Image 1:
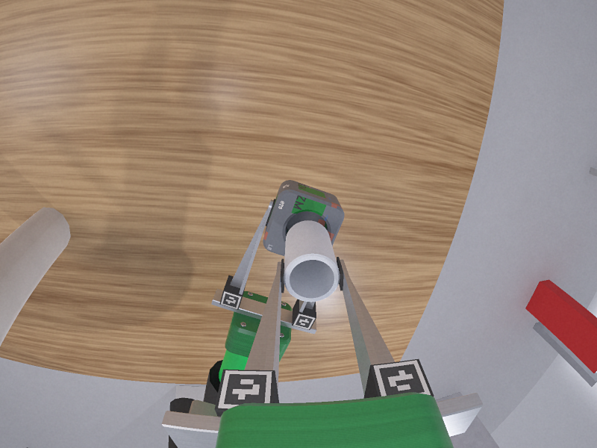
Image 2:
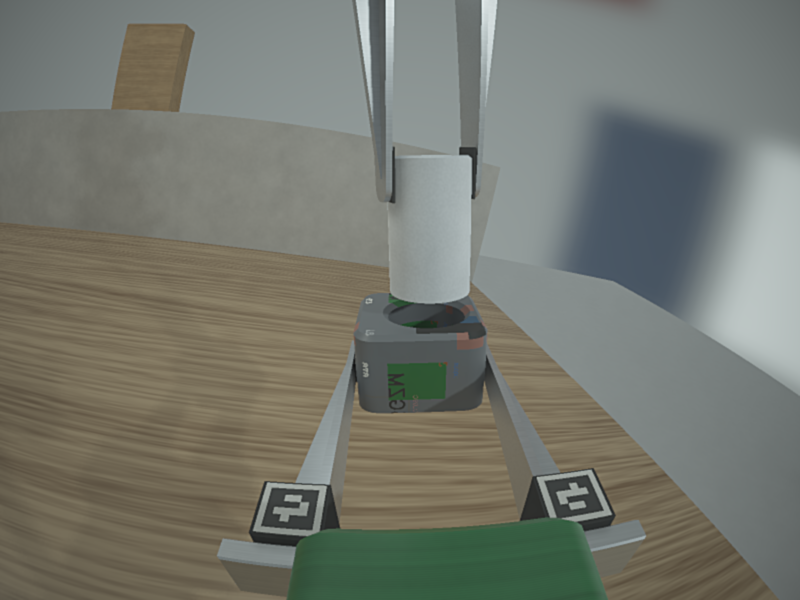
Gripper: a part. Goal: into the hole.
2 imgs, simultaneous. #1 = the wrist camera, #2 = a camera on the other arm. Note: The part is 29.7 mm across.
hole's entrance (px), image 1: [306, 232]
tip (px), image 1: [307, 241]
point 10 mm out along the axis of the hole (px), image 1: [307, 238]
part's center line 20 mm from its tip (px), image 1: [309, 254]
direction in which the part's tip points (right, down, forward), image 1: [-0.02, -0.35, 0.94]
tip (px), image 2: [429, 289]
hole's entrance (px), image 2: [426, 310]
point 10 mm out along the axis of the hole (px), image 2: [426, 286]
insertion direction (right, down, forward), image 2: [0.02, 0.94, 0.33]
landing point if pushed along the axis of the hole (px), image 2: [429, 312]
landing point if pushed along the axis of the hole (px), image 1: [307, 235]
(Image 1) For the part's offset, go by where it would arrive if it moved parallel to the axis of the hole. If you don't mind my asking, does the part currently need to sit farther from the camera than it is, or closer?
closer
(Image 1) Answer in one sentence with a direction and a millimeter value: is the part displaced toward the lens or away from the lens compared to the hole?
It is displaced 2.4 mm away from the lens.
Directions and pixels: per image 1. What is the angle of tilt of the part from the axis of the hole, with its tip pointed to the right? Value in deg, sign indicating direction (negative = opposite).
0
